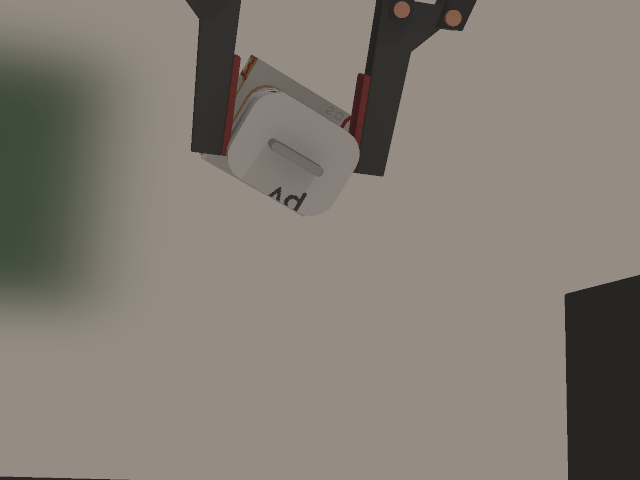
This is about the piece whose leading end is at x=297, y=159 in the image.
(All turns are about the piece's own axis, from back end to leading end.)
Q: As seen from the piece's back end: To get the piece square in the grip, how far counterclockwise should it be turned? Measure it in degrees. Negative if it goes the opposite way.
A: -23
